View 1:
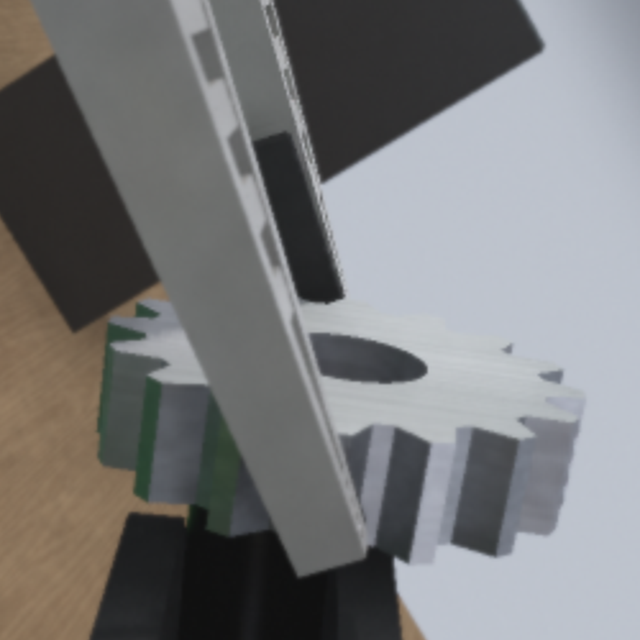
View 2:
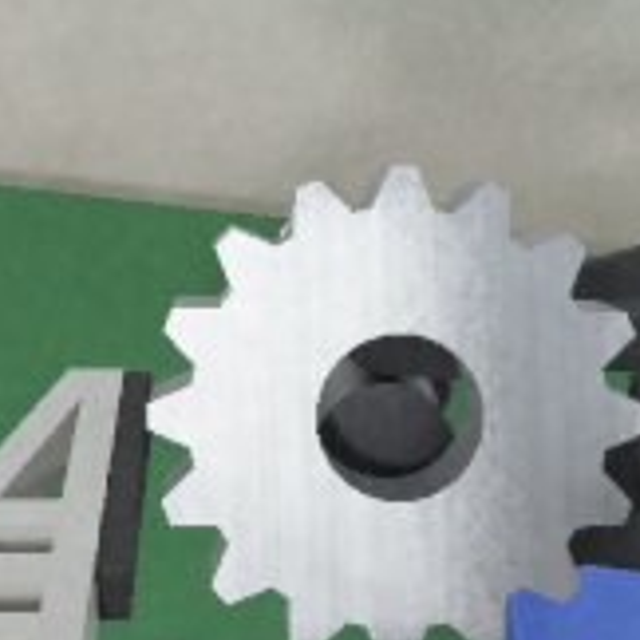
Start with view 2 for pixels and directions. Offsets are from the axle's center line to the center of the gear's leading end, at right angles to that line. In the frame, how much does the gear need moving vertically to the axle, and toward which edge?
5.7 mm, toward the bottom edge
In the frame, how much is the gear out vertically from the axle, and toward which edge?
5.7 mm, toward the top edge
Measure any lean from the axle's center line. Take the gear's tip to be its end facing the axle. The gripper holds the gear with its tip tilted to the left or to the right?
The tip is tilted to the left.
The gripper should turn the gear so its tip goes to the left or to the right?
So the tip goes to the right.
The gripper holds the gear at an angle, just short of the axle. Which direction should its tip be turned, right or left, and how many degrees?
Right, 2.3 degrees
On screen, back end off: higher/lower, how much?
Higher, 2.8°
